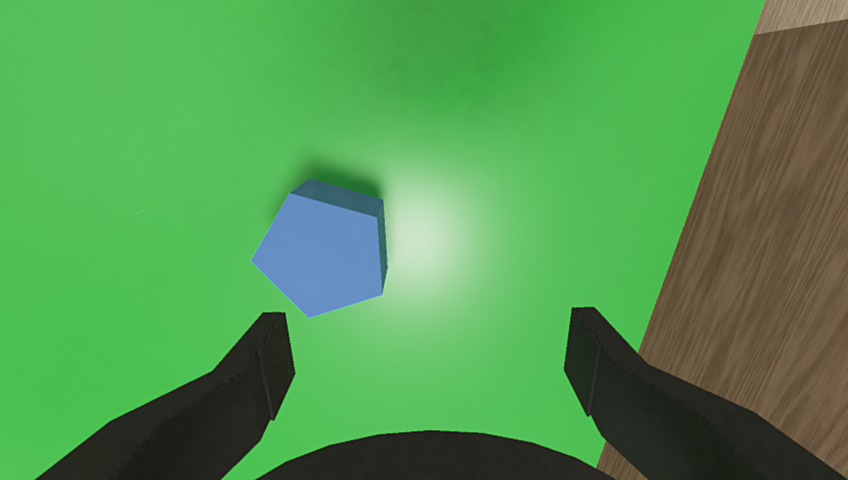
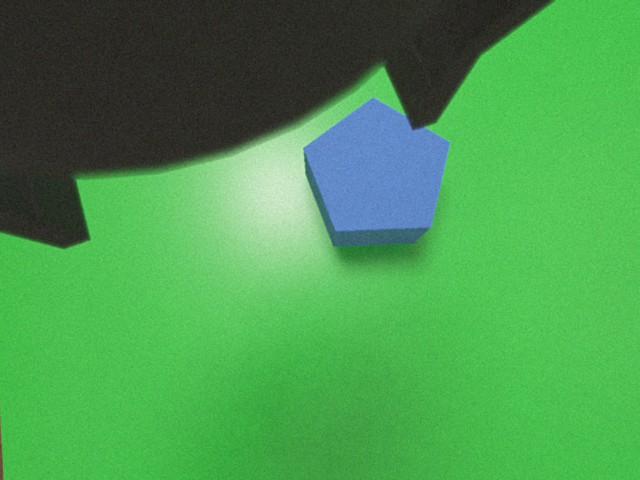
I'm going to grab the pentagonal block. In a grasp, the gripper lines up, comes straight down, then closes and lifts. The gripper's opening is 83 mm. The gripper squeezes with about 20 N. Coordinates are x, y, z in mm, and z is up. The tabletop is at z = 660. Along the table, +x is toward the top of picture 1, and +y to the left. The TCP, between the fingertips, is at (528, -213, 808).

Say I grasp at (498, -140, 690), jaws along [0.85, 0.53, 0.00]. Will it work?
Yes
